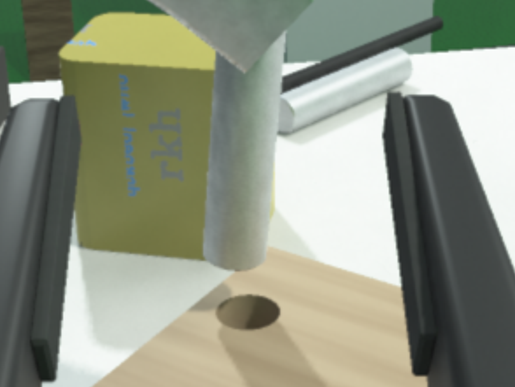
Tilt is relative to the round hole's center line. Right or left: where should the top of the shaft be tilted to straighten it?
left

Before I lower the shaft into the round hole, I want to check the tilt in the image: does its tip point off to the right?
No

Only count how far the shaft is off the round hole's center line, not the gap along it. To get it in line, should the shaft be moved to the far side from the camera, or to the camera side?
To the camera side, 5 mm.

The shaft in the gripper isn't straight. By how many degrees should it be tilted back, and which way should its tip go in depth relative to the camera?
2°, tip away from the camera

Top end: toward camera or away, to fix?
toward

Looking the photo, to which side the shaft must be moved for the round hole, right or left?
Right

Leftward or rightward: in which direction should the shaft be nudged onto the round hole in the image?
Rightward
